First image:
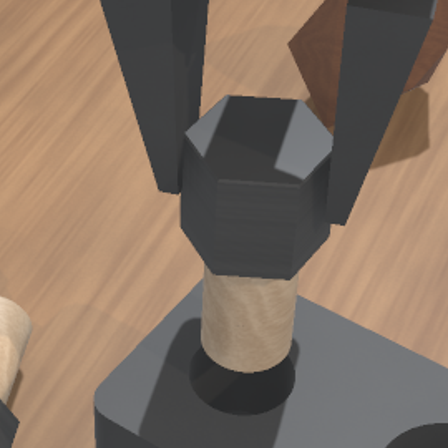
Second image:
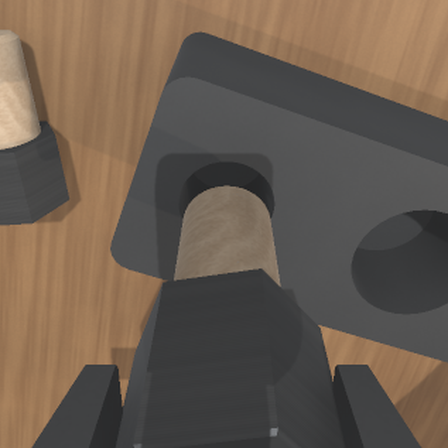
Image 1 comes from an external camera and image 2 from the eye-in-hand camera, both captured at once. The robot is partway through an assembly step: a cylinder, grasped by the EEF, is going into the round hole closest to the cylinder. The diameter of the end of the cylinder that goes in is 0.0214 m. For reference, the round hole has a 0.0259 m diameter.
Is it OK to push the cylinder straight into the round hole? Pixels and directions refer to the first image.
Yes. It's lined up and straight, so slide it straight in.
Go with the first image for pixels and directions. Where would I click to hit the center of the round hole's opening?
[242, 373]
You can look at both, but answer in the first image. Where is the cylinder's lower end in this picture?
[245, 343]
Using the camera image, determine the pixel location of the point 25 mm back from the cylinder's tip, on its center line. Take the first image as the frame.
[251, 268]
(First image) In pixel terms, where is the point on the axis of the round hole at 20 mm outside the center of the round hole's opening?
[246, 316]
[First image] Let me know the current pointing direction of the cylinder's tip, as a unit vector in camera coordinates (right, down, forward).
[-0.02, 0.73, 0.68]
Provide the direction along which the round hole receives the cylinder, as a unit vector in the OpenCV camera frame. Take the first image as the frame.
[-0.02, 0.73, 0.68]
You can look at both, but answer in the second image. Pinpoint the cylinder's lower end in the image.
[226, 219]
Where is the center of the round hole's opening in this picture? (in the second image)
[226, 204]
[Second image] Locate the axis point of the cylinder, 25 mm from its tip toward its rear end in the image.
[226, 292]
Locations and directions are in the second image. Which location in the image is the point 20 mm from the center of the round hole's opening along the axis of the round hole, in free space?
[226, 252]
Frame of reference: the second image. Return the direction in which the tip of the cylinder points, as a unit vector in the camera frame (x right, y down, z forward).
[0.00, -0.35, 0.93]
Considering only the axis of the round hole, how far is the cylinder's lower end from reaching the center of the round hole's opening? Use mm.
9.2 mm
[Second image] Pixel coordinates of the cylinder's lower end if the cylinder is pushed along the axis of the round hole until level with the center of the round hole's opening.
[226, 199]
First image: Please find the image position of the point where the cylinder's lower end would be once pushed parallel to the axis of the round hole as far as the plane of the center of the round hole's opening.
[243, 369]
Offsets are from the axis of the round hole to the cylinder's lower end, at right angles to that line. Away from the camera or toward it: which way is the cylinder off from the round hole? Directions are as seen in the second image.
toward
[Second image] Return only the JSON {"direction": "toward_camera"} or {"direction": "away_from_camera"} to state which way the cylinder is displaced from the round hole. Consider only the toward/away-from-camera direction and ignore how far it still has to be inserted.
{"direction": "toward_camera"}
